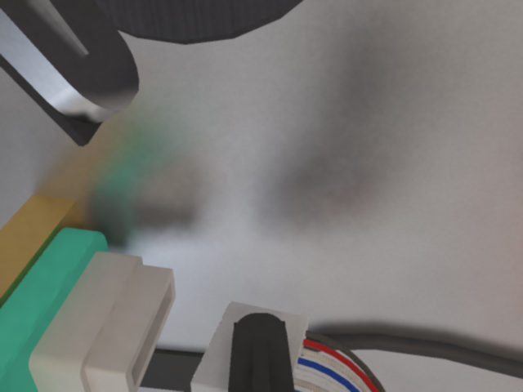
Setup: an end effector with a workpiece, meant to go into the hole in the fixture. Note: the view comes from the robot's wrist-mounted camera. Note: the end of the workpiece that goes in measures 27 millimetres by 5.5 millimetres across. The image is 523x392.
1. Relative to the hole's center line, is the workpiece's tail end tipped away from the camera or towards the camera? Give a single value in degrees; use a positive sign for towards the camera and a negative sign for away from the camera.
4.4

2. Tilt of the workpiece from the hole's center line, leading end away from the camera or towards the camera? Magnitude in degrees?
4.4° away

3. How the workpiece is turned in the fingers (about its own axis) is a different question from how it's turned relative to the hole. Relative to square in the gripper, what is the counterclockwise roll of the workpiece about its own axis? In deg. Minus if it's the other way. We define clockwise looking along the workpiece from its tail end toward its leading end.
-9.5

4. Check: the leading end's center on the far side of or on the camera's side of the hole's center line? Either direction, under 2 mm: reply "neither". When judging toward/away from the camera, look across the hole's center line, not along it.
neither

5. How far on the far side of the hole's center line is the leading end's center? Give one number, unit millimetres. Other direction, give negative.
-1.0

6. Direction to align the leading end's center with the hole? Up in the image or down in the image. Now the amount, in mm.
1.2 mm up

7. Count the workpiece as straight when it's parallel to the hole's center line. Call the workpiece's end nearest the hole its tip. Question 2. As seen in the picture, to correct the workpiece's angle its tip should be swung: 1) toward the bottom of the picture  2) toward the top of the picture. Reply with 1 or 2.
1

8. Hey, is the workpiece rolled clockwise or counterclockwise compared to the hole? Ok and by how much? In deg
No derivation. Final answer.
6.4° clockwise

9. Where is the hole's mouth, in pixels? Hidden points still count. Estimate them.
(153, 330)

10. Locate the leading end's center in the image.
(212, 345)

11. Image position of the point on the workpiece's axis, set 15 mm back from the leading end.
(273, 359)

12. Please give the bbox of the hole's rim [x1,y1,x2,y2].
[131, 281, 172, 387]

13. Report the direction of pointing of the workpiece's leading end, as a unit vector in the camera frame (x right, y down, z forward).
[-0.96, -0.16, 0.22]

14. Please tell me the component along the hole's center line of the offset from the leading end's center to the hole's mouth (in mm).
15.0

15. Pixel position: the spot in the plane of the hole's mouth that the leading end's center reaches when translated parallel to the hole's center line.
(151, 335)

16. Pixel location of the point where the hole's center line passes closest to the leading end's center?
(214, 340)

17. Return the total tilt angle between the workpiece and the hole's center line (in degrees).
5.8
